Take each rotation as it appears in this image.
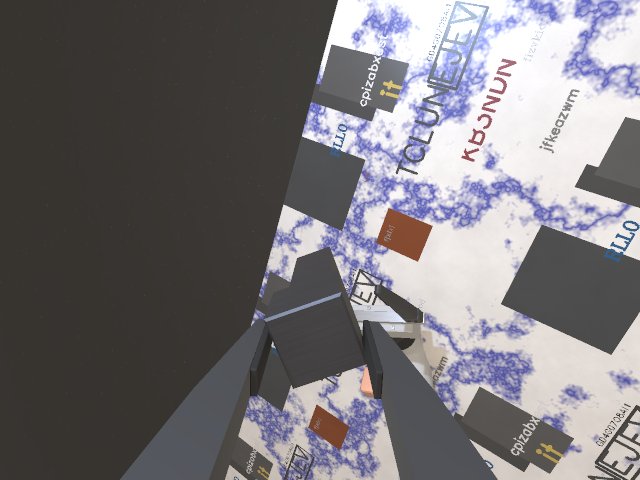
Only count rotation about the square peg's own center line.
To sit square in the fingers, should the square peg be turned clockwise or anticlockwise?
clockwise
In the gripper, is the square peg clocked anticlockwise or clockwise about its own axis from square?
anticlockwise
